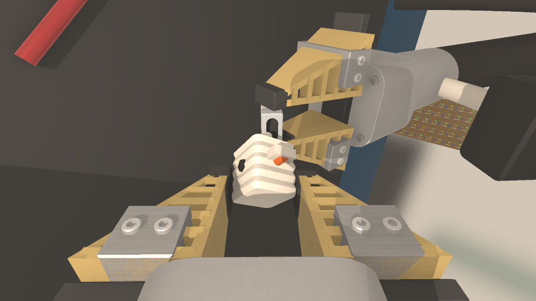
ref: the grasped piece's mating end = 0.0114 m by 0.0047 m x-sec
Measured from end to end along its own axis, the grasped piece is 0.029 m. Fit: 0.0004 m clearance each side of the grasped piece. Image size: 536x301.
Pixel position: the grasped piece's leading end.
(263, 137)

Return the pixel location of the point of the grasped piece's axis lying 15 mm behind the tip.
(263, 167)

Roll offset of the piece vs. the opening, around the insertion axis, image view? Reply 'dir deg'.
cw 31

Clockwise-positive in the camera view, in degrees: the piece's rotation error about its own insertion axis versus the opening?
31°

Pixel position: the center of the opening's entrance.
(272, 130)

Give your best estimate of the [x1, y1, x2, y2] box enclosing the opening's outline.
[266, 118, 278, 141]

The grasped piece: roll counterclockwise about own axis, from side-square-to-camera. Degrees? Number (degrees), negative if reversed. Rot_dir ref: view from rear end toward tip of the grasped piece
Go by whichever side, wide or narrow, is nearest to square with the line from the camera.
-31

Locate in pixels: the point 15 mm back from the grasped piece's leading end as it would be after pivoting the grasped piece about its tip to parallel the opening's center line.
(264, 155)

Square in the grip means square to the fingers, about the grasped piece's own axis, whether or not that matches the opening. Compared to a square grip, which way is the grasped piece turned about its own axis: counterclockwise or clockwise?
clockwise

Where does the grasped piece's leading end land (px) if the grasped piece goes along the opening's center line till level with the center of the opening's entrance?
(262, 135)

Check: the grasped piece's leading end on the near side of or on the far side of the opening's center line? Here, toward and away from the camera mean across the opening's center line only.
far side

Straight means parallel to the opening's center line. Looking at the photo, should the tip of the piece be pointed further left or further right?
It should be pointed further left.

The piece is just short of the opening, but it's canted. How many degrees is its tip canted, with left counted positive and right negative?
-4°

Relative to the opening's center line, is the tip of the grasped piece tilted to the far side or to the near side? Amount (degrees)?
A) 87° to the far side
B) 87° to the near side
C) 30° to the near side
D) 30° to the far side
C
